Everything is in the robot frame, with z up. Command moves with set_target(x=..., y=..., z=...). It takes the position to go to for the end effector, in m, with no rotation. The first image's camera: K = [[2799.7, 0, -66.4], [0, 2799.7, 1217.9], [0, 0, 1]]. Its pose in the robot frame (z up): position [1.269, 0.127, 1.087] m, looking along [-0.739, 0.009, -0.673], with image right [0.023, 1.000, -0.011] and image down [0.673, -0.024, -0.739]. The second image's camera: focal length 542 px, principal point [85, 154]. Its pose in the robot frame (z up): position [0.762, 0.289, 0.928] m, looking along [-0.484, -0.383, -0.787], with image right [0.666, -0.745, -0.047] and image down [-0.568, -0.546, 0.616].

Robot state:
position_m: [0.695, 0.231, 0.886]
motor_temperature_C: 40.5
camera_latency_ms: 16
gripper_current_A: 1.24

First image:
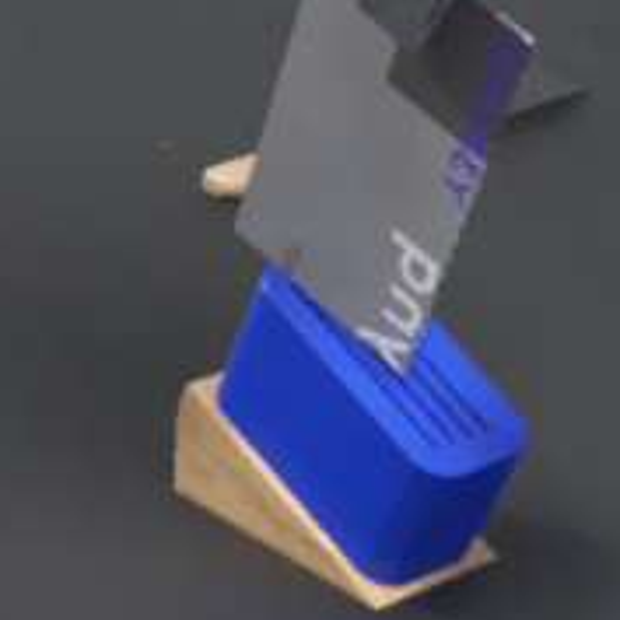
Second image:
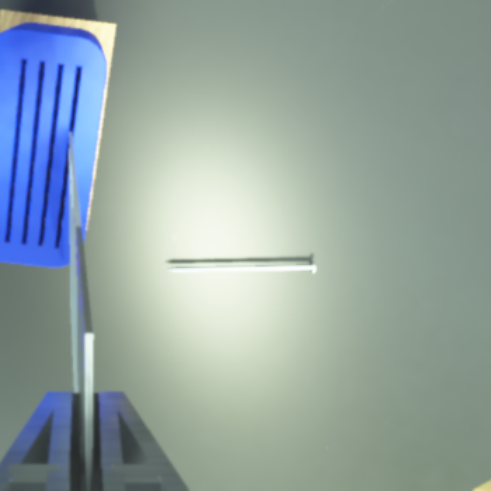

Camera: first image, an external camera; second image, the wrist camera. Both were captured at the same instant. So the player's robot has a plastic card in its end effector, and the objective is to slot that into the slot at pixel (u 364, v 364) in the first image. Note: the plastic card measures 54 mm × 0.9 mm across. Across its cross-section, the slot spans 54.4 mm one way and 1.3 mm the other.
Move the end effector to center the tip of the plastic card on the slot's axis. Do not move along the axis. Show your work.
Now at [0.695, 0.231, 0.886]
Move by [0.011, 0.011, -0.006]
x: 0.695 + 0.011 = 0.706
y: 0.231 + 0.011 = 0.242
z: 0.886 - 0.006 = 0.880
Answer: set_target(x=0.706, y=0.242, z=0.880)
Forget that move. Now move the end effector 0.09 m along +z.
set_target(x=0.695, y=0.231, z=0.976)
